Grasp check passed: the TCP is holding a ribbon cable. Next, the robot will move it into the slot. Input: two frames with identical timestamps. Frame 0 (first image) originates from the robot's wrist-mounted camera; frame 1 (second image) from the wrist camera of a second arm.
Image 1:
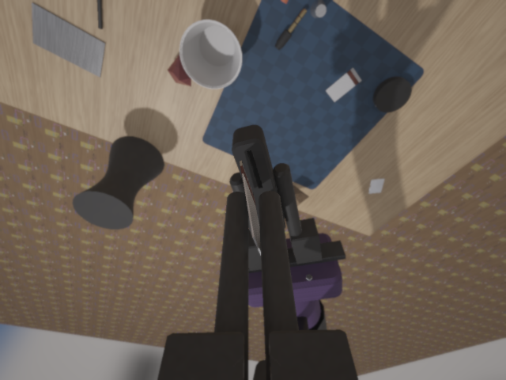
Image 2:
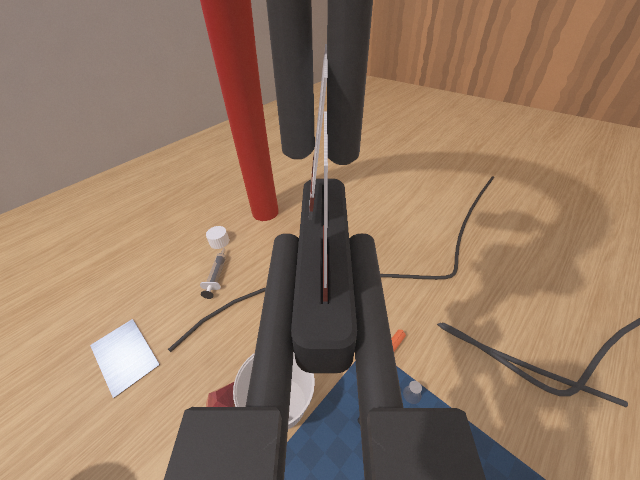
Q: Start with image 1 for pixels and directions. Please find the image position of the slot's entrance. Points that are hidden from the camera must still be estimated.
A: (255, 170)

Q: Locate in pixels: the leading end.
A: (246, 178)

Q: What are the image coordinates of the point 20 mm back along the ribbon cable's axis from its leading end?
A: (251, 205)

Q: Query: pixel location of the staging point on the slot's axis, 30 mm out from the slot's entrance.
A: (256, 212)

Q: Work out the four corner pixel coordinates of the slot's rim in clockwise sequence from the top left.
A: (246, 151), (251, 150), (262, 187), (258, 188)

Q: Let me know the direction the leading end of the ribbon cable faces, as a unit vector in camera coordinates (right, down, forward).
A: [-0.14, -0.69, 0.71]

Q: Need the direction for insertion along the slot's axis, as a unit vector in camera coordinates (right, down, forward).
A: [-0.01, -0.67, 0.74]

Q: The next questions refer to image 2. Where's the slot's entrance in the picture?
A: (324, 203)

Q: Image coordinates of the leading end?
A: (311, 196)

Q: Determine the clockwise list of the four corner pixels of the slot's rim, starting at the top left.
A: (321, 183), (327, 183), (328, 225), (321, 225)

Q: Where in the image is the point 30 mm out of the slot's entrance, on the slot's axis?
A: (325, 125)

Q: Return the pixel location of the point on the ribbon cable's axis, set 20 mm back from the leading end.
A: (316, 148)

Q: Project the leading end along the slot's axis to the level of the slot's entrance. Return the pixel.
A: (311, 204)

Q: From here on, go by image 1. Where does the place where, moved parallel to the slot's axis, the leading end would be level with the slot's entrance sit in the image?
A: (246, 173)

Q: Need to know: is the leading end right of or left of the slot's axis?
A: left

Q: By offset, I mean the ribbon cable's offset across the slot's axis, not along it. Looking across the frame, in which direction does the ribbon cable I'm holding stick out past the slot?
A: To the left.

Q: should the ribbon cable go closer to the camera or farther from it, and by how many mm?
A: closer to the camera, 2 mm

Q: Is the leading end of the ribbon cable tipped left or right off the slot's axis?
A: left

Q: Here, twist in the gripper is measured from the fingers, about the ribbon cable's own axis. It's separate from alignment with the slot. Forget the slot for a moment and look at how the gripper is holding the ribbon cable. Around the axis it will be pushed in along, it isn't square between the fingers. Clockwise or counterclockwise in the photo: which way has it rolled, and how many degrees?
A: counterclockwise, 13 degrees

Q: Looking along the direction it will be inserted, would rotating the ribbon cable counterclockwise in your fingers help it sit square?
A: No

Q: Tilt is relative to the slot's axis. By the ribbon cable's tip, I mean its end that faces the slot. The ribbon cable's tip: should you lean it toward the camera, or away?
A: away

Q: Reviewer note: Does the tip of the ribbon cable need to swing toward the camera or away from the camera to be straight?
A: The tip needs to swing 2° away from the camera.

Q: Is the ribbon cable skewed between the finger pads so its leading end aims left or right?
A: left

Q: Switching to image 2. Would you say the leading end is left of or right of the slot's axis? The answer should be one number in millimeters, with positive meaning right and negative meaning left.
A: -5
